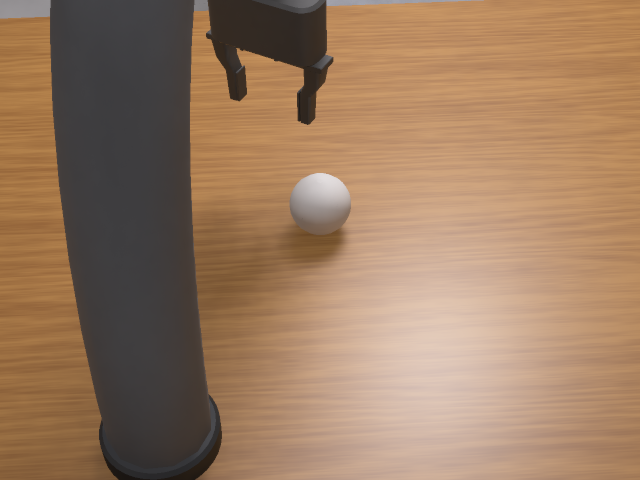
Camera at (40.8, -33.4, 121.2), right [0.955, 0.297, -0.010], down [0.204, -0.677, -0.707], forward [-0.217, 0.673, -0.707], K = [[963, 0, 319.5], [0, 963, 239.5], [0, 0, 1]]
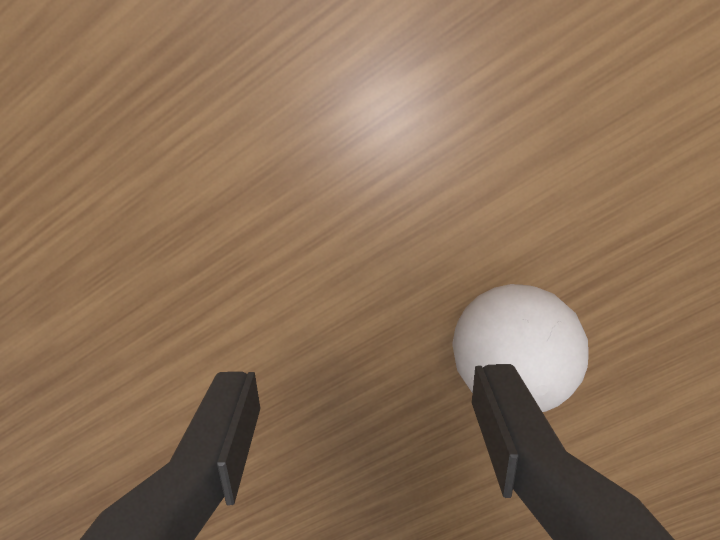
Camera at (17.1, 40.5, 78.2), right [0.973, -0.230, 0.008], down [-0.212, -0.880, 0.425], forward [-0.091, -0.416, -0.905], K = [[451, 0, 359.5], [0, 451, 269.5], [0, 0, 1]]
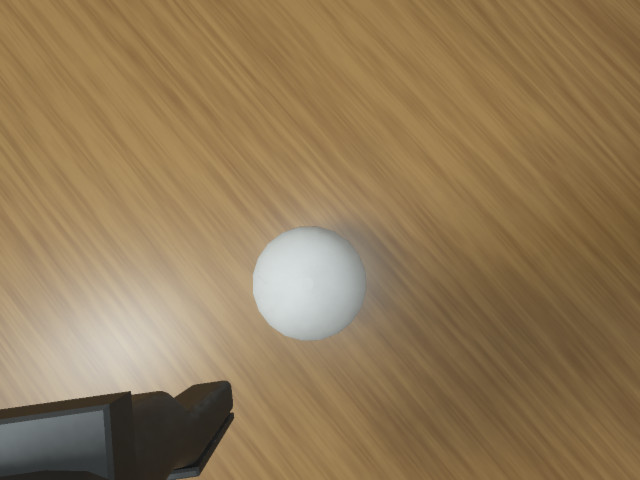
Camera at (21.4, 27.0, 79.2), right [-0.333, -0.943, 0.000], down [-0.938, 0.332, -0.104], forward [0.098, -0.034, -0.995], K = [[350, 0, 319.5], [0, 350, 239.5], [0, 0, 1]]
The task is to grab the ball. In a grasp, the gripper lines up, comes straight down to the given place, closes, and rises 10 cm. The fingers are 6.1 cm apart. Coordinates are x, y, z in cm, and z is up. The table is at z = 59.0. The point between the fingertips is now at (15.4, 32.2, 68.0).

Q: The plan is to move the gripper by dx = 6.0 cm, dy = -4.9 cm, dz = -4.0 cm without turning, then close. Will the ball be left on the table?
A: Yes

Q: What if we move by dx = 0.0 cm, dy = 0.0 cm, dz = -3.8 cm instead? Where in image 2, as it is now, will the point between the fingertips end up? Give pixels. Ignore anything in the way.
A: (364, 317)

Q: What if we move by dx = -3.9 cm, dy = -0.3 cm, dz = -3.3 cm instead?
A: (260, 353)
